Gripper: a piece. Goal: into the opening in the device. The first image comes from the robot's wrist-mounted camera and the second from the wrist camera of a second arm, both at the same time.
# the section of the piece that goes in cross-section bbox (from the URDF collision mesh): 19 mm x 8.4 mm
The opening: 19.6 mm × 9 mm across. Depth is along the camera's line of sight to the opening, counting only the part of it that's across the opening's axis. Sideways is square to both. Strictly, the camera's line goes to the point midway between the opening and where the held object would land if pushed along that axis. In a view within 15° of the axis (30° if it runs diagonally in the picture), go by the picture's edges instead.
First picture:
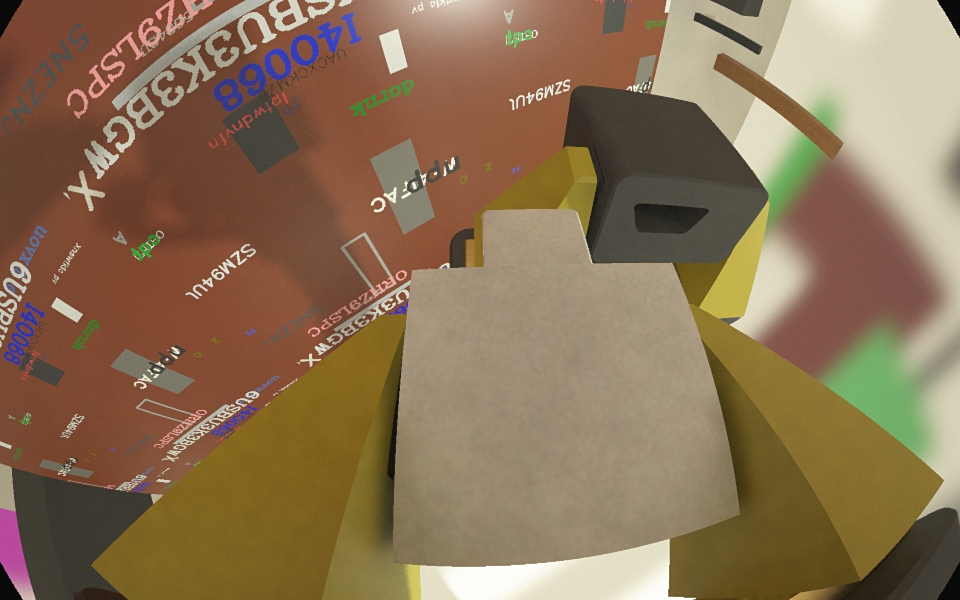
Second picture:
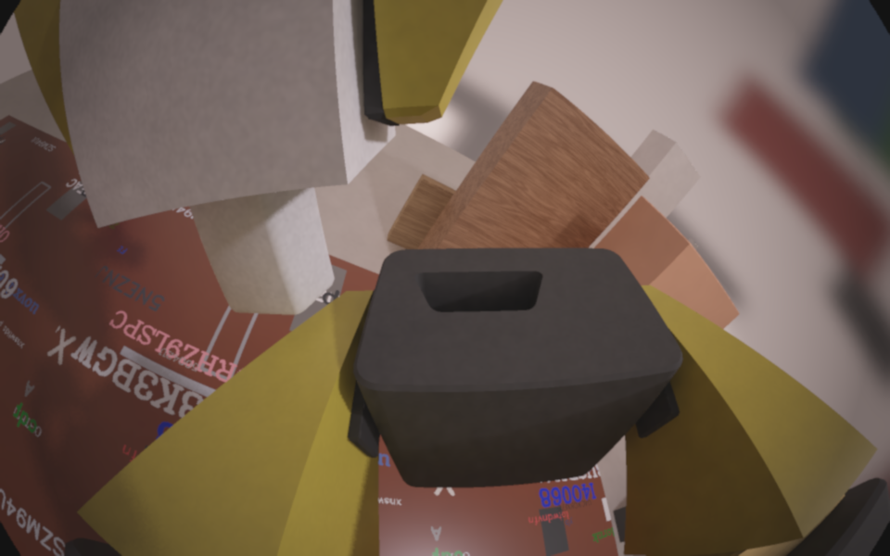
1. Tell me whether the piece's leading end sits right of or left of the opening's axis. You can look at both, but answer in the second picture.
left
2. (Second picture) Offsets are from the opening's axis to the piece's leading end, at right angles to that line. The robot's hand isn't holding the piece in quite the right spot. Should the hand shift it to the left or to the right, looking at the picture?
It should shift it to the right.
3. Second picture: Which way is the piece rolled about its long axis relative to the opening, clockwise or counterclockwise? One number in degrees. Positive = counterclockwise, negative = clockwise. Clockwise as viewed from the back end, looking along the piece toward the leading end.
0.2
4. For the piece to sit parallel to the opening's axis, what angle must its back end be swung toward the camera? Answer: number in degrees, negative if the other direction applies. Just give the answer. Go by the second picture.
1.8
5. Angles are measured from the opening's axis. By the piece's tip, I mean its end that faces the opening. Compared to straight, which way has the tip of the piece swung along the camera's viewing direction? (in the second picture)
Toward the camera
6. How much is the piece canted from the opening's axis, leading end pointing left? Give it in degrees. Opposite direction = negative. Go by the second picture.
1.2
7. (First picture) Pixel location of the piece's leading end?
(528, 223)
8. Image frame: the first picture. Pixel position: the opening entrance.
(668, 219)
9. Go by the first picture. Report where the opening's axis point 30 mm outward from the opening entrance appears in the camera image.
(715, 345)
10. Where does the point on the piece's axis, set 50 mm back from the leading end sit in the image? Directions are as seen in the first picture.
(561, 494)
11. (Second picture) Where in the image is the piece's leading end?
(274, 296)
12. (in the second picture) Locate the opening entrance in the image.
(481, 290)
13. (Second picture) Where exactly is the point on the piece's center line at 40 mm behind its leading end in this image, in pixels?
(213, 23)
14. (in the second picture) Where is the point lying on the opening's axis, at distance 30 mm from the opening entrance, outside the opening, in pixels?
(487, 59)
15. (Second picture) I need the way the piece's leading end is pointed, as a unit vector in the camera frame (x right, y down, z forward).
[0.02, 0.82, 0.57]
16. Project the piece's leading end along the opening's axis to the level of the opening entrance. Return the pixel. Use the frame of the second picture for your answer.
(275, 298)
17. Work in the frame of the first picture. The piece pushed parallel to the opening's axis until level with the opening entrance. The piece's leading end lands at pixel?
(528, 222)
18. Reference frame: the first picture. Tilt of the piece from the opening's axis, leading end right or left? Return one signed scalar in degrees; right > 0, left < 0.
-1.4
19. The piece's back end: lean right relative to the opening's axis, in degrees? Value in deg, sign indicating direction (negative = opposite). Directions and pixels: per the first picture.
1.4
